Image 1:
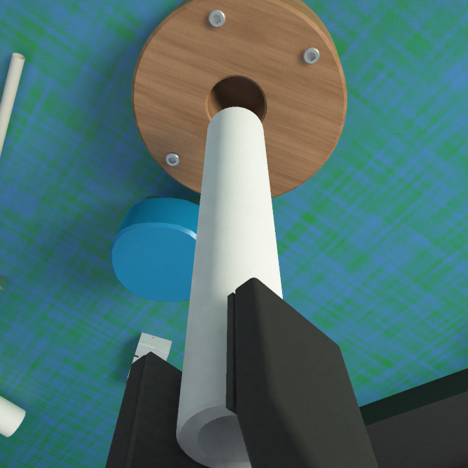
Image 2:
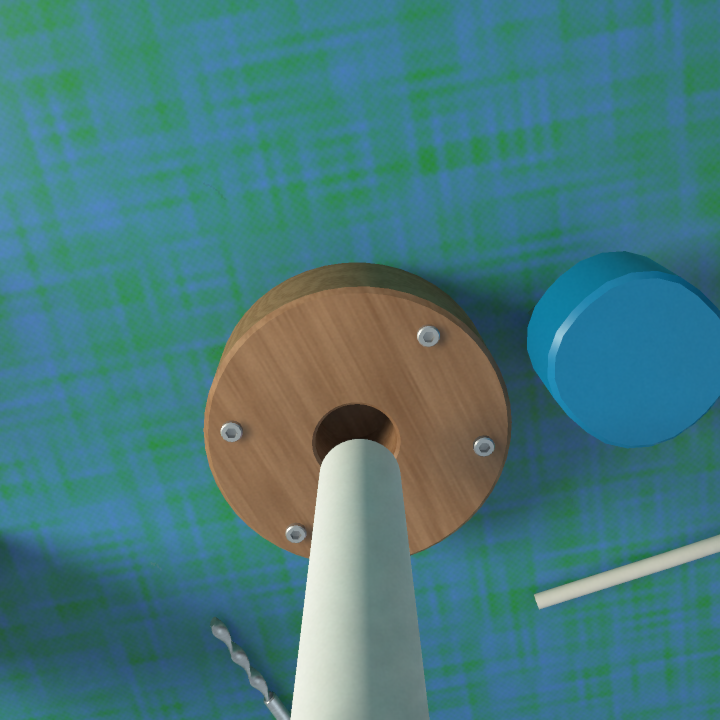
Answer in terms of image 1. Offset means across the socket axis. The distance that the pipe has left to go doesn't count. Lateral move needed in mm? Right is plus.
-2.0 mm
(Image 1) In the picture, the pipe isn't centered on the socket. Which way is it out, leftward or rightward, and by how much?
Rightward, 2.0 mm
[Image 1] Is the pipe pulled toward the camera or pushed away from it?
pushed
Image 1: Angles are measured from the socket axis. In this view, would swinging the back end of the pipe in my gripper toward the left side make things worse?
No
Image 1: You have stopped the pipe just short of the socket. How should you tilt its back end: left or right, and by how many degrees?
Left, 5°
